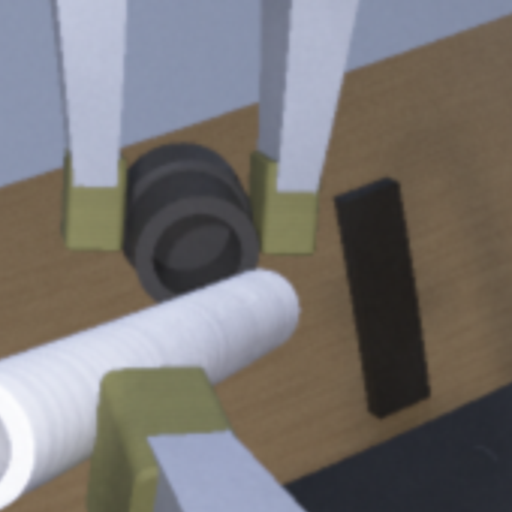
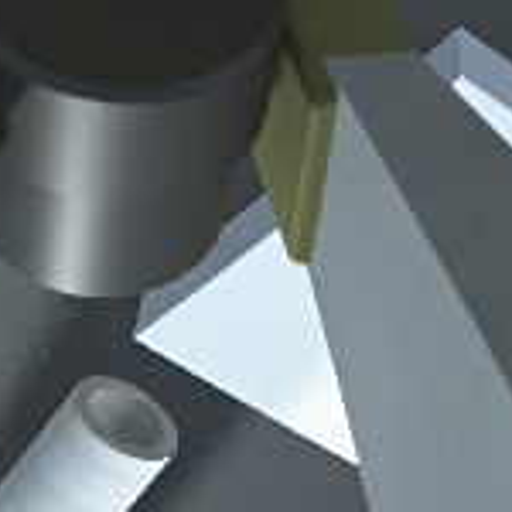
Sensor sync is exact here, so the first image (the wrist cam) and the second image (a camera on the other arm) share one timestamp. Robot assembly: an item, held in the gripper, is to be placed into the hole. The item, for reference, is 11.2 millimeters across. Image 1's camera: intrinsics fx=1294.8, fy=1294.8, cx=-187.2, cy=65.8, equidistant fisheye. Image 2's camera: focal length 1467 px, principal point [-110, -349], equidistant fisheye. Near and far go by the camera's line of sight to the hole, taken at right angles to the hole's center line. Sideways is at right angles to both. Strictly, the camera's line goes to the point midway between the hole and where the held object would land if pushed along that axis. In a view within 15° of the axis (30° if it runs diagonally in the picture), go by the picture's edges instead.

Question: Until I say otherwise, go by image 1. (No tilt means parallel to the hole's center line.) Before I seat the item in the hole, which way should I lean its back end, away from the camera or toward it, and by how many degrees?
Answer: Away from the camera, by 27 degrees.

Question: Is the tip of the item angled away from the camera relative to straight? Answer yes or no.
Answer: yes

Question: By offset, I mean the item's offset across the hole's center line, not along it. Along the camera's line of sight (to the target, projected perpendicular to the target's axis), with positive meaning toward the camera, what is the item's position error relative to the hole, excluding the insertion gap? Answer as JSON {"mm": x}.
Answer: {"mm": 1.6}

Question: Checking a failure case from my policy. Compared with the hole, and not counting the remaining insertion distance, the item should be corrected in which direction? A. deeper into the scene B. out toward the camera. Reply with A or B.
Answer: A

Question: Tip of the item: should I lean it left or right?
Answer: Left.

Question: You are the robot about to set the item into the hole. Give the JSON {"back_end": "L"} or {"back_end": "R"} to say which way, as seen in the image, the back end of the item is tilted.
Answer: {"back_end": "L"}

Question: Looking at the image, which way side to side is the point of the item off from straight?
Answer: Right

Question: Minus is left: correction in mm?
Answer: -5.6 mm
